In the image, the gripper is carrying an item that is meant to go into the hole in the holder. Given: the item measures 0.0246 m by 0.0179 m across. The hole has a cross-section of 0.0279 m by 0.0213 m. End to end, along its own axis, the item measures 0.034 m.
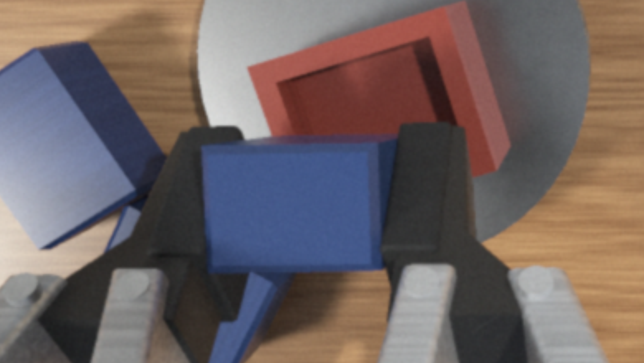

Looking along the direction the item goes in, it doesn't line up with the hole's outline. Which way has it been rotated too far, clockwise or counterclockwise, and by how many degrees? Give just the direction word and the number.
clockwise 15

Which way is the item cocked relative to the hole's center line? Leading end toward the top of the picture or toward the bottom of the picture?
down

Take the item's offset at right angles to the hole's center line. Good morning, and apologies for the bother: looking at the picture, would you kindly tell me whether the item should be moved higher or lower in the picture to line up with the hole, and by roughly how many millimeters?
Higher, by 11.5 mm

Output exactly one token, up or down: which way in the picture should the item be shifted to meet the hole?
up
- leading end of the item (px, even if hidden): x=348, y=186
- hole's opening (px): x=372, y=119
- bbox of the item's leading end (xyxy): [282, 140, 413, 231]
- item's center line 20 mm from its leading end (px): x=316, y=198
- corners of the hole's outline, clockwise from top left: x=275, y=82, x=429, y=36, x=468, y=155, x=317, y=198
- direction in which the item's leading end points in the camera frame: [0.02, -0.08, 1.00]
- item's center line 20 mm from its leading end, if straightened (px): x=313, y=216
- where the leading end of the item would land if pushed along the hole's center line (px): x=350, y=184
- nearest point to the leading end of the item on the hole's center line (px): x=369, y=120
